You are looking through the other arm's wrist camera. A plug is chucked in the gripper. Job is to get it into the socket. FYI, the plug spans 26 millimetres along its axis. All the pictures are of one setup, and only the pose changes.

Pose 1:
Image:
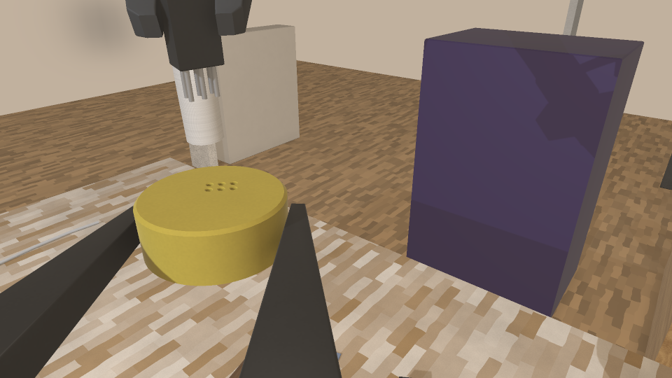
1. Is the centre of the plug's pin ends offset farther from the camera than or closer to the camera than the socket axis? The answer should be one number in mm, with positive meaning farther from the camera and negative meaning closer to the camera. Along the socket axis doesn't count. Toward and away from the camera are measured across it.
-0.1
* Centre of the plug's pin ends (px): [202, 96]

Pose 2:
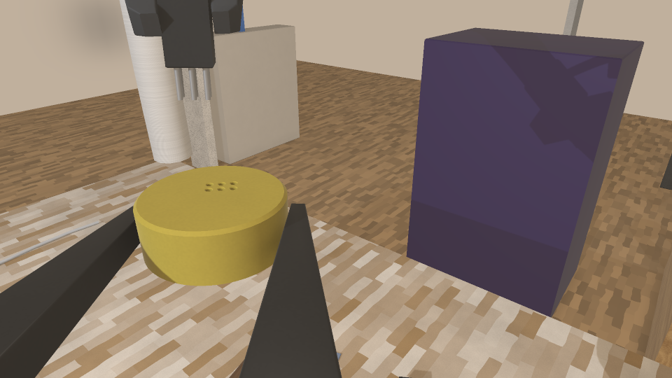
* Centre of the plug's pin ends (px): [195, 98]

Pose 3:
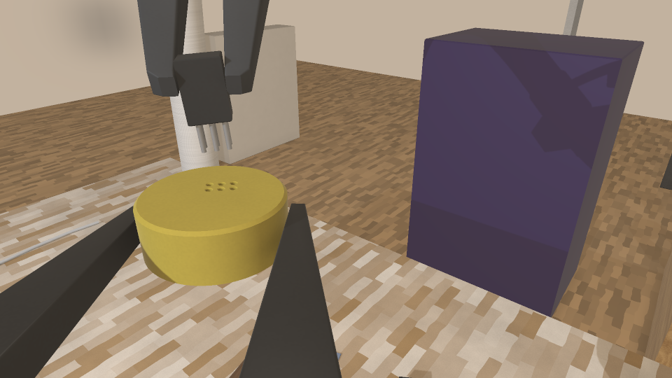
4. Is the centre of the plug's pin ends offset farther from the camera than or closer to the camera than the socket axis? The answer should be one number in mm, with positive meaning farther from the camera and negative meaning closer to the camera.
0.0
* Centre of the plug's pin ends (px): [217, 148]

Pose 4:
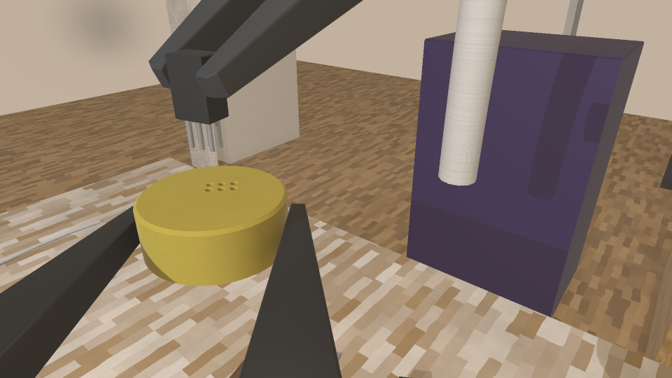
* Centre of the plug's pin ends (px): [206, 147]

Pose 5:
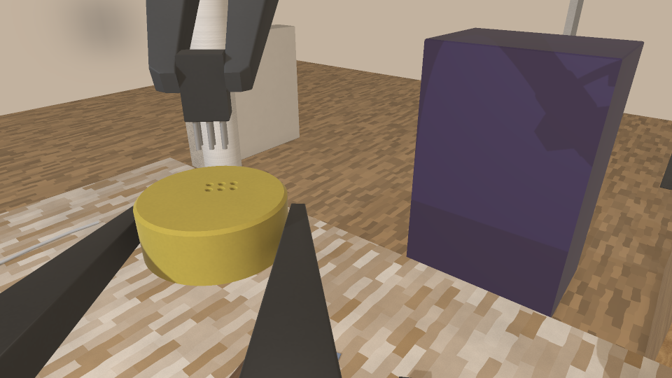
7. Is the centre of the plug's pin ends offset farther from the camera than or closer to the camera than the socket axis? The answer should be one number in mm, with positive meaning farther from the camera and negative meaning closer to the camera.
-1.0
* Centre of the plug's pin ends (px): [212, 146]

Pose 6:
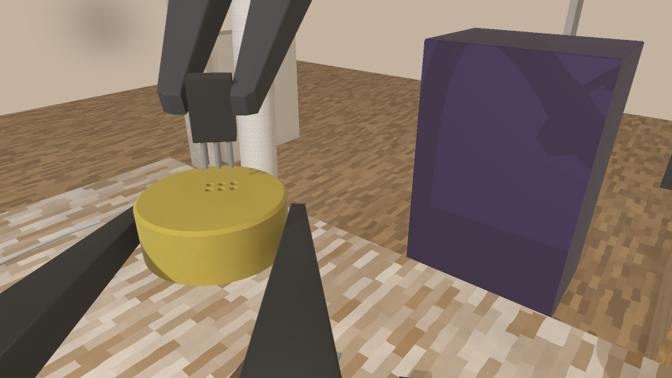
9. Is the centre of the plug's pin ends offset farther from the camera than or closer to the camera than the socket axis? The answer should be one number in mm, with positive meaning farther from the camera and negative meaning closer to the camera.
0.1
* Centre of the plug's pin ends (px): [219, 165]
